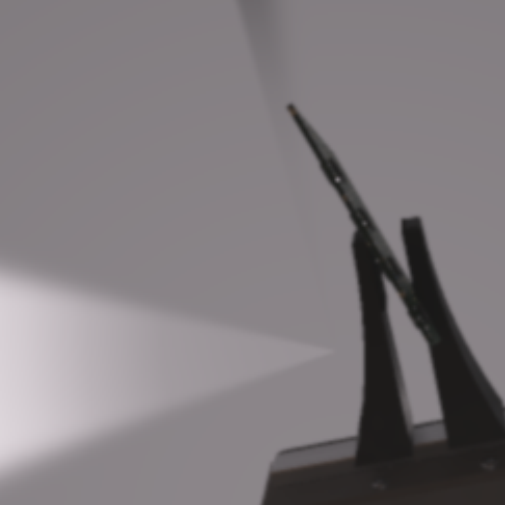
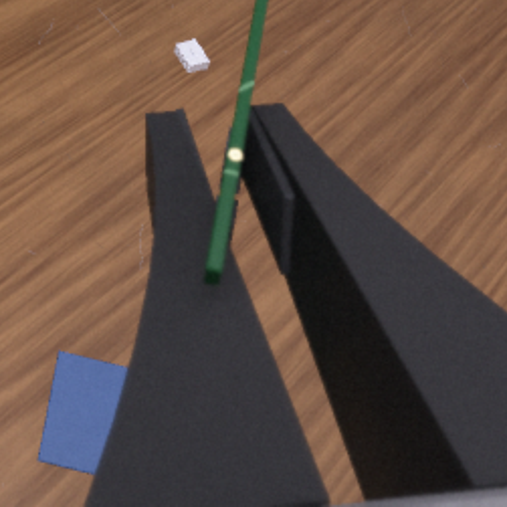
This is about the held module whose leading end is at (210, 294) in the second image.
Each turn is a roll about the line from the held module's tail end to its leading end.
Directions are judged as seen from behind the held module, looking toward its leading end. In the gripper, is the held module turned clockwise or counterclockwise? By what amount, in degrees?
20° clockwise

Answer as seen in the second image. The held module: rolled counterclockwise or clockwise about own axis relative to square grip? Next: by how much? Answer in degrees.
20° clockwise

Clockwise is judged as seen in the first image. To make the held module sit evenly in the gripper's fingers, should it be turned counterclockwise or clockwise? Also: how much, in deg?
20° clockwise

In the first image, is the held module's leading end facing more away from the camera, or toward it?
Toward
